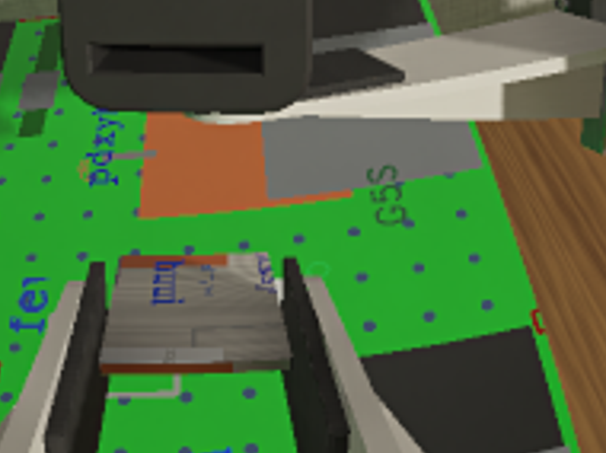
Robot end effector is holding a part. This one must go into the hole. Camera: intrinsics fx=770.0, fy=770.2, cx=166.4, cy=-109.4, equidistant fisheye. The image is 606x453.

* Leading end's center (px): [193, 260]
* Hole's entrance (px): [174, 60]
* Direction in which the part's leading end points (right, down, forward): [0.02, 0.01, 1.00]
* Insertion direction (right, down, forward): [0.17, -0.08, 0.98]
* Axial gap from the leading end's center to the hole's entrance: 1.9 mm
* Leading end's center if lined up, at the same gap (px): [172, 64]
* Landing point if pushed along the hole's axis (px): [195, 254]
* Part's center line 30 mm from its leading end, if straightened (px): [160, 375]
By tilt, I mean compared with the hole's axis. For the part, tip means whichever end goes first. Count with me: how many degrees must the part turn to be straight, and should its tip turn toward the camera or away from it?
8 degrees, toward the camera.
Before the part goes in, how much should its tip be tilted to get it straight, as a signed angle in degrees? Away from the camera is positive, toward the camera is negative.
-8°
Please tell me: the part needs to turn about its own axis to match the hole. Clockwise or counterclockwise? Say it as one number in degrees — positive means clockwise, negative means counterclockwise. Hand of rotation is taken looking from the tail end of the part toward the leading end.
0
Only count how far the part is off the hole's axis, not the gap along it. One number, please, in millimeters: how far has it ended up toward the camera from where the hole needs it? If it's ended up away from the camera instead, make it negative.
-31.4 mm
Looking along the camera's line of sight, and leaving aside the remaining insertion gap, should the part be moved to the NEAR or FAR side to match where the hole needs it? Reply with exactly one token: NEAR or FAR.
NEAR
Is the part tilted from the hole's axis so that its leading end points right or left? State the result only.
Left
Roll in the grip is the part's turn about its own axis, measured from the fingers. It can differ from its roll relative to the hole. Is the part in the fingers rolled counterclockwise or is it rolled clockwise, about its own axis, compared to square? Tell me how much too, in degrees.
0°
